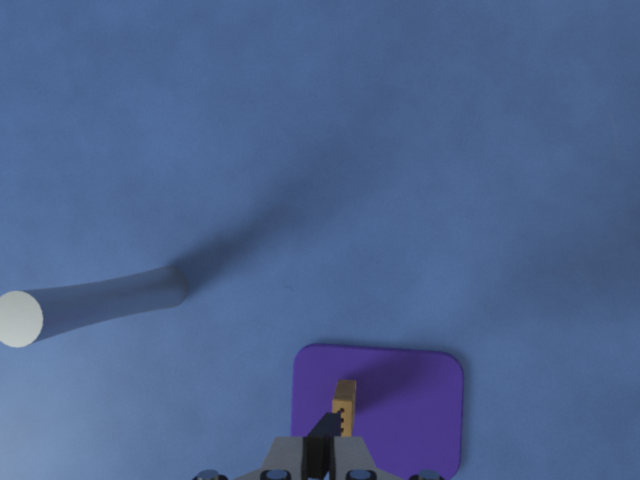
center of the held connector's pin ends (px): [339, 422]
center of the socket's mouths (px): [342, 420]
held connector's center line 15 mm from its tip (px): [327, 440]
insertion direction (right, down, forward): [0.11, 0.00, 0.99]
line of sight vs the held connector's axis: 24°
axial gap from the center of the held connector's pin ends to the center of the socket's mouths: 14.6 mm
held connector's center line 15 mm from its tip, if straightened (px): [336, 441]
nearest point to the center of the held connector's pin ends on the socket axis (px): [339, 436]

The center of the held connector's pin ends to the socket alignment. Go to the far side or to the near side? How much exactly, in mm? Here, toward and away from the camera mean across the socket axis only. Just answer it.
far side, 4.4 mm

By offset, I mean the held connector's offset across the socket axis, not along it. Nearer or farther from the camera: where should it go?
farther

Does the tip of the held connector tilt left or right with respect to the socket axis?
right

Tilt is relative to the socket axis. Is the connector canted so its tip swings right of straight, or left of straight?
Right
